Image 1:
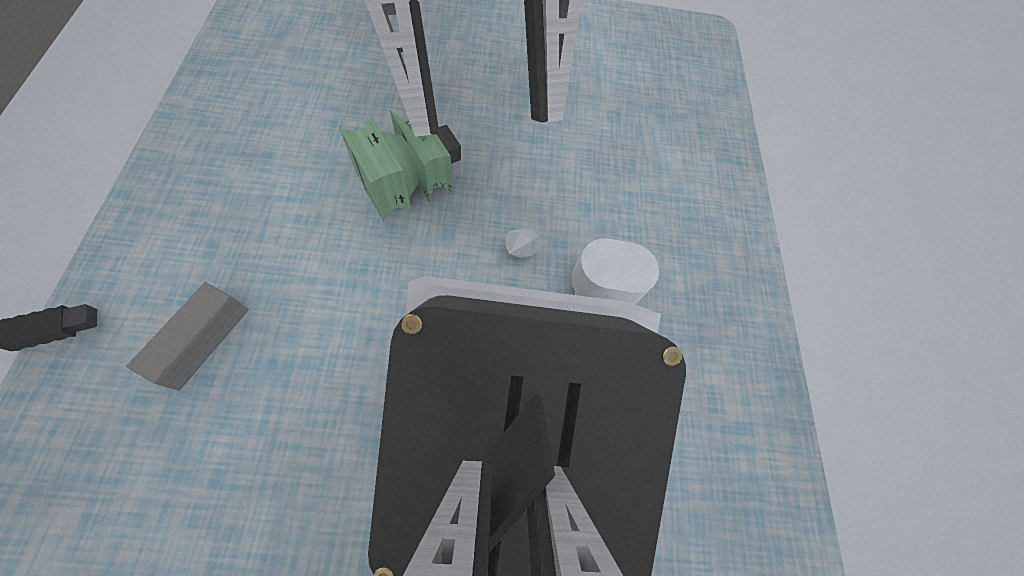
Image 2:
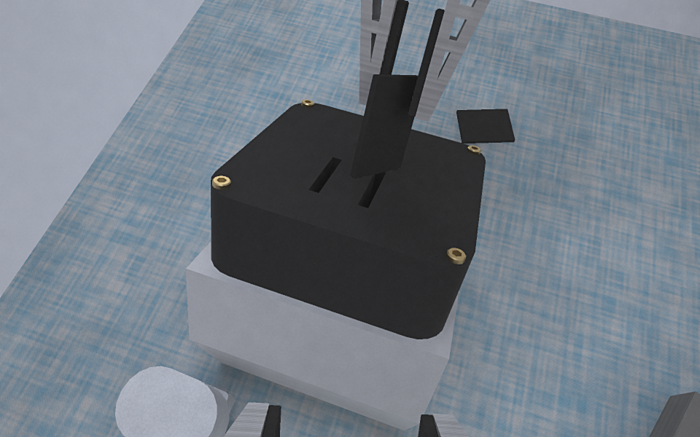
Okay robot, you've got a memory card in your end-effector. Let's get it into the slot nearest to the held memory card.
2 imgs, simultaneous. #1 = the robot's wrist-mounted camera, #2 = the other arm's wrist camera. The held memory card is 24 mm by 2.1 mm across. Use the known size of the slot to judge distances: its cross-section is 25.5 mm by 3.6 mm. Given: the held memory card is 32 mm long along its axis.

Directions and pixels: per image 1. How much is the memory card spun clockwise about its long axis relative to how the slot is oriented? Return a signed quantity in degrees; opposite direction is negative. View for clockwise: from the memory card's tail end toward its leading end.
28
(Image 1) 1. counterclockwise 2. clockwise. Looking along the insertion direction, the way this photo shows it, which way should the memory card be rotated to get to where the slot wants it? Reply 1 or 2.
1
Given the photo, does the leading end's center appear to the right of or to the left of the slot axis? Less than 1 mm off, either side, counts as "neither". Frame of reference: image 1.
neither
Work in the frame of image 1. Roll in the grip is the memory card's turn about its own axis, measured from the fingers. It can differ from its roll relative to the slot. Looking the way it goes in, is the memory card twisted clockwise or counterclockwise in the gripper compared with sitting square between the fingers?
It's twisted clockwise in the gripper.
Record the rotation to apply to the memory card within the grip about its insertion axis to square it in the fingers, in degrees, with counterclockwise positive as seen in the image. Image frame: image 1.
+31°
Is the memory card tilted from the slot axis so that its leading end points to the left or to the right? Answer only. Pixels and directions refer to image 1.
Right
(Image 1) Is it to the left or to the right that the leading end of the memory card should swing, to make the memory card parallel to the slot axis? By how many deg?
2 degrees left
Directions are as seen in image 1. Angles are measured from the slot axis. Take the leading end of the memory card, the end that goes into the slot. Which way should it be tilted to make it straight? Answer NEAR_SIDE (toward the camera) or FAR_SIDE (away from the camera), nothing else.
FAR_SIDE
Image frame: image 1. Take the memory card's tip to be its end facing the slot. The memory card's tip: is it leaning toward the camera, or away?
toward
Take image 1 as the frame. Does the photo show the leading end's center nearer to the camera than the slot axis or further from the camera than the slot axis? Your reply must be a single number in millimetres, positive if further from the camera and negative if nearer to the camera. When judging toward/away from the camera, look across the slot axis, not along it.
0
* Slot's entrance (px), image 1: (511, 418)
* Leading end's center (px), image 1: (512, 427)
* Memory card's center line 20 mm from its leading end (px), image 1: (513, 476)
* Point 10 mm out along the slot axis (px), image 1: (513, 433)
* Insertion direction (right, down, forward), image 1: [-0.04, -0.10, 0.99]
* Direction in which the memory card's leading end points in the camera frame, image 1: [-0.01, -0.25, 0.97]
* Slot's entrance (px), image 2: (372, 187)
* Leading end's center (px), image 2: (376, 172)
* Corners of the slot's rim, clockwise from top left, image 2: (376, 169), (385, 172), (368, 208), (357, 204)
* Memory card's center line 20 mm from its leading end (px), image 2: (391, 114)
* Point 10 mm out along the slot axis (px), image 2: (378, 162)
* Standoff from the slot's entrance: 6 mm
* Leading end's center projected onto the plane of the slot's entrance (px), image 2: (372, 187)
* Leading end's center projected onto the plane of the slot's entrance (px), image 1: (511, 418)
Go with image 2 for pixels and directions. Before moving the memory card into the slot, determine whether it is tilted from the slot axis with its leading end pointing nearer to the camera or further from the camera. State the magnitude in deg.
9 degrees nearer
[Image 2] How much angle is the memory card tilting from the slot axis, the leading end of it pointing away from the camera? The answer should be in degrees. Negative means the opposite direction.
-9
